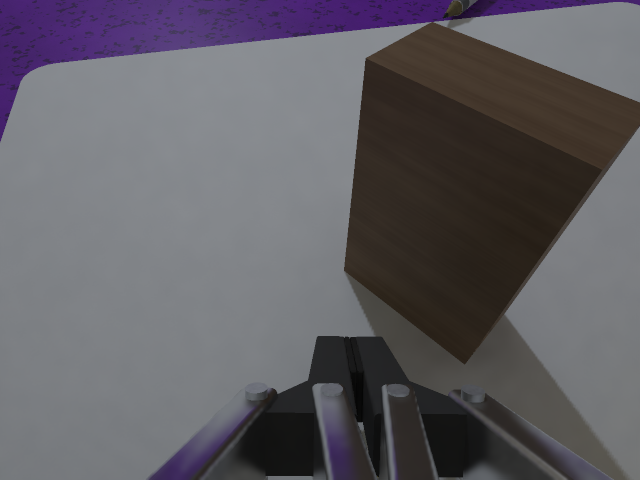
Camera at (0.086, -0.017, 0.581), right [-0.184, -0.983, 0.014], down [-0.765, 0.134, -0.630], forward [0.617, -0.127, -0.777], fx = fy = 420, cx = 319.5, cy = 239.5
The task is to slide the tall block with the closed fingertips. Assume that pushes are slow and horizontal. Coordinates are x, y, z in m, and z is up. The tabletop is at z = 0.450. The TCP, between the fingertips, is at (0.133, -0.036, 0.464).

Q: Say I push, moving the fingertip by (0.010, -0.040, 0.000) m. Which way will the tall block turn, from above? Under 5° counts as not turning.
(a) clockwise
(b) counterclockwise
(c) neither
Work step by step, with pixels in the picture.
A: The push goes from (349, 358) to (465, 308).
In the picture, it goes mostly right.
The center of mass is at (450, 214). Projected to the push's height, it's at (429, 269).
The push's line passes below the center of mass.
Pushing right, below the center of mass, turns it counterclockwise.
Answer: b
